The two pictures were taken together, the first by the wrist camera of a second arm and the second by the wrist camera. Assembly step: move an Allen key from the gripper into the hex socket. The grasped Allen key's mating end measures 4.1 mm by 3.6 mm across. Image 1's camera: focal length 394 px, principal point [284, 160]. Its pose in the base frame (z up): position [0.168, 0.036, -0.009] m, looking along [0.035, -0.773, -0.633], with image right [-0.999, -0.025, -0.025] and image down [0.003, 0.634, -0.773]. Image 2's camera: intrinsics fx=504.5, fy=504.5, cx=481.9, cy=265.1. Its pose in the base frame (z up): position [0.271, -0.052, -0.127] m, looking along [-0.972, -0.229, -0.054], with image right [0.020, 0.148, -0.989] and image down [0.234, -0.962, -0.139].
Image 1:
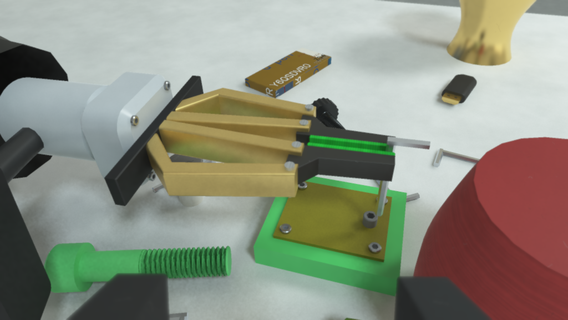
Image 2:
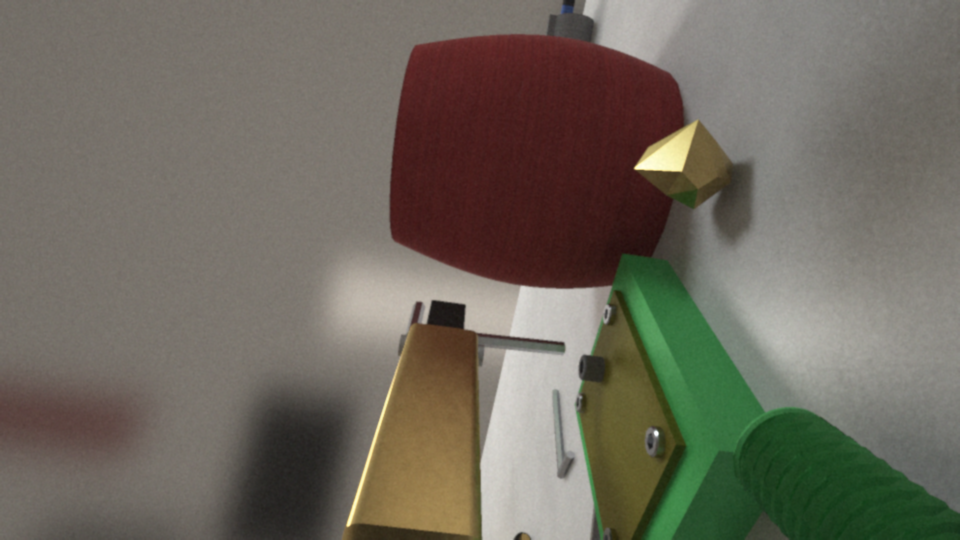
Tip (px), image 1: [378, 214]
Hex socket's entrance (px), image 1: [370, 215]
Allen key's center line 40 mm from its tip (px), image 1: [389, 153]
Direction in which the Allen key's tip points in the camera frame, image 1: [0.02, 0.79, 0.61]
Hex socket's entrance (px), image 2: [581, 367]
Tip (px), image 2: [564, 348]
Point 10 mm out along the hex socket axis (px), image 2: [549, 362]
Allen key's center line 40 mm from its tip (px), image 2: [435, 335]
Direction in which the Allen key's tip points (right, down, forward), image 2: [0.99, 0.11, 0.04]
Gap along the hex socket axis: 5.6 mm
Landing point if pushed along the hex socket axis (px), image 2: [582, 351]
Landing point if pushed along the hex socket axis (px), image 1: [377, 221]

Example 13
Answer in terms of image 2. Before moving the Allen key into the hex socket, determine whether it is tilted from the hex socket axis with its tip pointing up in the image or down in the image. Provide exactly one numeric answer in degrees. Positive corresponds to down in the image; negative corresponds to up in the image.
-2

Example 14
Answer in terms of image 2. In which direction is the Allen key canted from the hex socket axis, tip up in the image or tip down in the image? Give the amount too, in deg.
Up, 2°

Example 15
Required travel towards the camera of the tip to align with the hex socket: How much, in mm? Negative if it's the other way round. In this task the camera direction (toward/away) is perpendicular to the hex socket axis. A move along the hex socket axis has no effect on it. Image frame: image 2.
1.1

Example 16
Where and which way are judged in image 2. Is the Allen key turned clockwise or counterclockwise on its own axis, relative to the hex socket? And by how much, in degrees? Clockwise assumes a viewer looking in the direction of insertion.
Can't tell exactly from this view: probably between 2° clockwise and 32° counterclockwise. A closer look or another angle would help.

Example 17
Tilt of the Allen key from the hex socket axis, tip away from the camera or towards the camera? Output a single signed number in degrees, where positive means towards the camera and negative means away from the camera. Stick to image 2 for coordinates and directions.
1

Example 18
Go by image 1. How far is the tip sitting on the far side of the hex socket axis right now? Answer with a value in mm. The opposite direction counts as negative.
-3.1

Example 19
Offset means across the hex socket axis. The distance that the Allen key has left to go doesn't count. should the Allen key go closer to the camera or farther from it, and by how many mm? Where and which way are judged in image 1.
farther from the camera, 3.1 mm

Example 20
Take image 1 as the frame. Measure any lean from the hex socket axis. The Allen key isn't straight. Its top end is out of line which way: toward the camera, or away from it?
away
